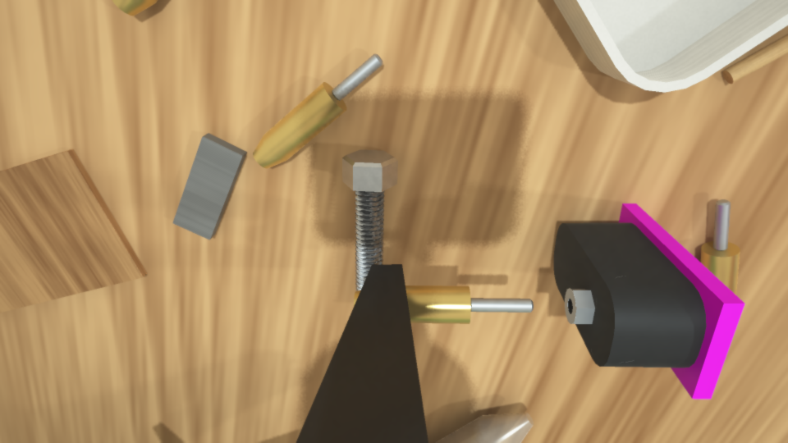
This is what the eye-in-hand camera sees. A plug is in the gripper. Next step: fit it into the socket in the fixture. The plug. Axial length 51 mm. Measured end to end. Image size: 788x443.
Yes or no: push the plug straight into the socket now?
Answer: Yes. It's lined up and straight, so push it straight in.
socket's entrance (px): (570, 306)
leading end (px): (532, 305)
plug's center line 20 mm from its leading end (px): (461, 304)
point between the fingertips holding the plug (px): (389, 299)
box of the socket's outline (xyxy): [567, 298, 572, 314]
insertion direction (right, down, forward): [1.00, 0.00, -0.06]
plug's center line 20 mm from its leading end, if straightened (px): (462, 305)
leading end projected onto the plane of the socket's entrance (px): (570, 305)
